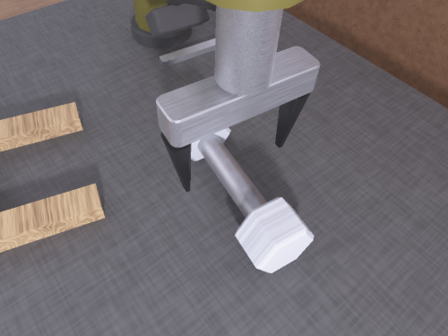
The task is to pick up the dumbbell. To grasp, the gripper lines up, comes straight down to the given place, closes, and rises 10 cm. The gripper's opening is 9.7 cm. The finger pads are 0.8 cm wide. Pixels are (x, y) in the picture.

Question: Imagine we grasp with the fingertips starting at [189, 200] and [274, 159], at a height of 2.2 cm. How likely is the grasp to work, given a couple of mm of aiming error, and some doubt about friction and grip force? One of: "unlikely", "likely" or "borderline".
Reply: likely
